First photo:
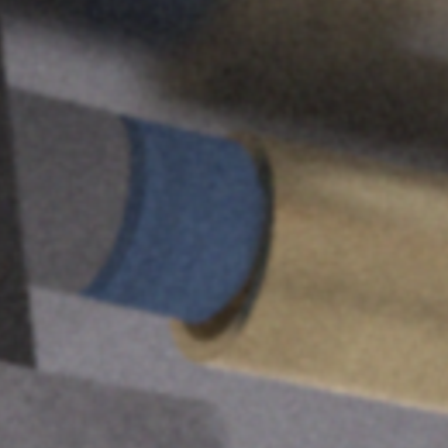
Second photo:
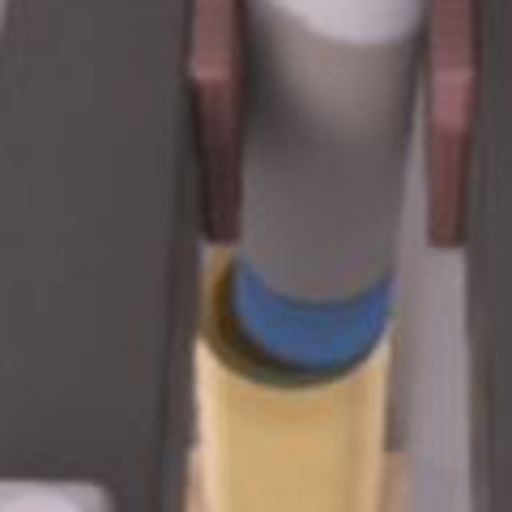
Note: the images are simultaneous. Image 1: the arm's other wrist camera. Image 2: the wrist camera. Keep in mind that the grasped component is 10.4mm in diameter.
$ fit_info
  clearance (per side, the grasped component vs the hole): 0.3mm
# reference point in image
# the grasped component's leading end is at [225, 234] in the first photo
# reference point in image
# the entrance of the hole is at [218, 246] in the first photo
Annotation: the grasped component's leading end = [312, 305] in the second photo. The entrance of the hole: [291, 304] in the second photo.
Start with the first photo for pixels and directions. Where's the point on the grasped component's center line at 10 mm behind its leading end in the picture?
[61, 196]
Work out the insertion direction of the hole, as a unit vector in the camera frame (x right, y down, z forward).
[0.96, 0.20, 0.18]
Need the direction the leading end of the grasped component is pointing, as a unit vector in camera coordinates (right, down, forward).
[0.95, 0.22, 0.21]
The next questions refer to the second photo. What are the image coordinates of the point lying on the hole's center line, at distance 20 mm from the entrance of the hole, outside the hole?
[291, 128]
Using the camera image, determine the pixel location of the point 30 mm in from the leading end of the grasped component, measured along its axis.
[335, 26]
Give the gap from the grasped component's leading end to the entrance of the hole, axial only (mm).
0.3 mm
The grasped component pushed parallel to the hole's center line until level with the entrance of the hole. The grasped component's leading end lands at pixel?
[312, 307]
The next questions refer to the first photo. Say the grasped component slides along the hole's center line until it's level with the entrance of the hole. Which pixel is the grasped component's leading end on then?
[230, 235]
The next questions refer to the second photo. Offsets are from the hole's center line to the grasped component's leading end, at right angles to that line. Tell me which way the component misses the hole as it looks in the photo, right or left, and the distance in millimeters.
Right, 1.4 millimeters
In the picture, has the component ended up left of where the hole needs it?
No
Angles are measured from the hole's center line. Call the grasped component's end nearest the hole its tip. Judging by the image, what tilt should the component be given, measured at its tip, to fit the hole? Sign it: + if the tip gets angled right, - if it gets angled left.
2.2°
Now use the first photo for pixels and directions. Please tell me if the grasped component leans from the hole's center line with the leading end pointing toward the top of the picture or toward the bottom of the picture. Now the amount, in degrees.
down, 1.3°
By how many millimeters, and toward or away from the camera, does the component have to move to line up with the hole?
1.2 mm away from the camera.
